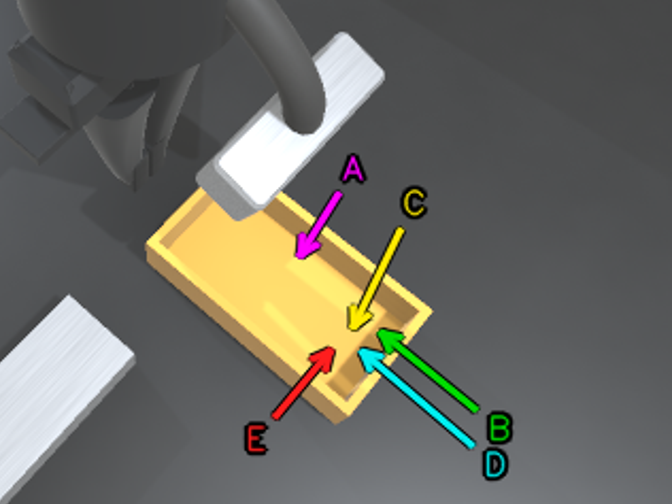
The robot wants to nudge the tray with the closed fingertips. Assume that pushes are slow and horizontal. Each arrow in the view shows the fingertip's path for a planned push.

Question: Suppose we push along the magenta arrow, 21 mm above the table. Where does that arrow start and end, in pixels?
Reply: From (338, 194) to (300, 254)

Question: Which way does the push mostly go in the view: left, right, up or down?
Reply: down

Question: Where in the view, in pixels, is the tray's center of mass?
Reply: (281, 287)

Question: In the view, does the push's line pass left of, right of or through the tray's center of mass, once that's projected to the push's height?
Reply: Through it

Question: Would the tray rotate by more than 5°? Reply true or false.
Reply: false
